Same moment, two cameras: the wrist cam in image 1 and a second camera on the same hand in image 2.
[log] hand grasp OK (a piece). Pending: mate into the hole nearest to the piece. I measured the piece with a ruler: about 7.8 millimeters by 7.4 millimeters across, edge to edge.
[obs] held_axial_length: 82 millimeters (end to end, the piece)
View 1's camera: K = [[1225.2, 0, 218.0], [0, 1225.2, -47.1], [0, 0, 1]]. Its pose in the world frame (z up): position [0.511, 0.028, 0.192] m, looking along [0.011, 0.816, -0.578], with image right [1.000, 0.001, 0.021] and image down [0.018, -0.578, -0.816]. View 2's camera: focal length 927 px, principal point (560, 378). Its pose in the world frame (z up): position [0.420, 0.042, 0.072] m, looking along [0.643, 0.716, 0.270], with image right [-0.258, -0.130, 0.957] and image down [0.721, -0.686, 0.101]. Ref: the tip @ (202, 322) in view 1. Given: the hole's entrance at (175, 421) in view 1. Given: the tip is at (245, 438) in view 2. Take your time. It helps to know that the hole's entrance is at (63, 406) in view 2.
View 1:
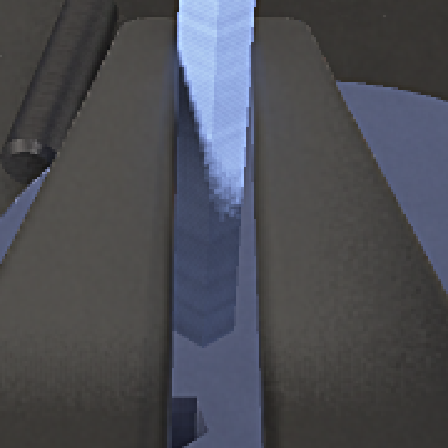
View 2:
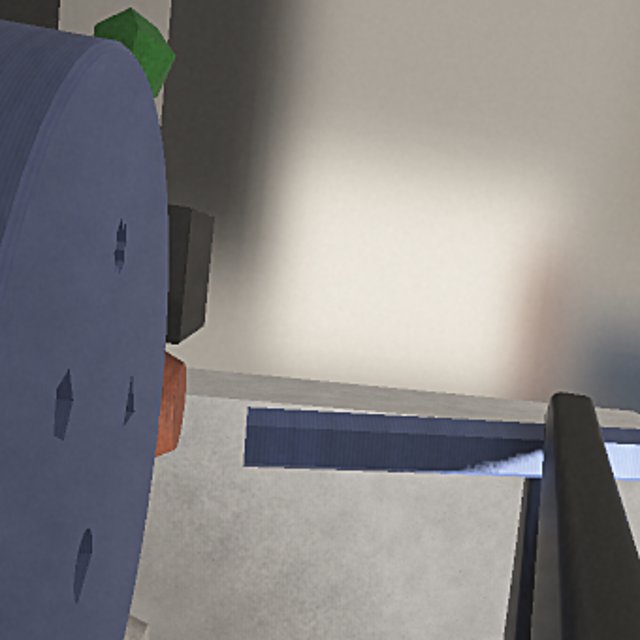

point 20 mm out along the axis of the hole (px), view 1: (175, 326)
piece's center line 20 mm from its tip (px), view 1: (207, 202)
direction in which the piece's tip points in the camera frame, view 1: [-0.04, 0.85, 0.53]
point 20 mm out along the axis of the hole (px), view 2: (241, 421)
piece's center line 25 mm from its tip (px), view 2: (440, 447)
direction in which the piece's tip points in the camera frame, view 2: [-0.94, -0.07, -0.32]
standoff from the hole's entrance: 20.5 mm
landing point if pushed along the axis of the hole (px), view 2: (66, 424)
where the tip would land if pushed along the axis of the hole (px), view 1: (200, 420)
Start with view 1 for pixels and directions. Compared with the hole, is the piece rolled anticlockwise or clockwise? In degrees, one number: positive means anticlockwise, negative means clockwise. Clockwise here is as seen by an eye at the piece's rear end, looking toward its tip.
0.5
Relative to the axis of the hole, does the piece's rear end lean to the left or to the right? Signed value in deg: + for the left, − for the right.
-0.9
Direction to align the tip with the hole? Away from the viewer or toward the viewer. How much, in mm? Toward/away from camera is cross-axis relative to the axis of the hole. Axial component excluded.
0.2 mm toward
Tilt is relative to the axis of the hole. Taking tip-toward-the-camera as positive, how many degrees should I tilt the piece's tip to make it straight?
-3.6 degrees
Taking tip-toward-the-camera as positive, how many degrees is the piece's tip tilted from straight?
3.6 degrees
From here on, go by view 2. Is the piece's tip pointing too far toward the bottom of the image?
Yes
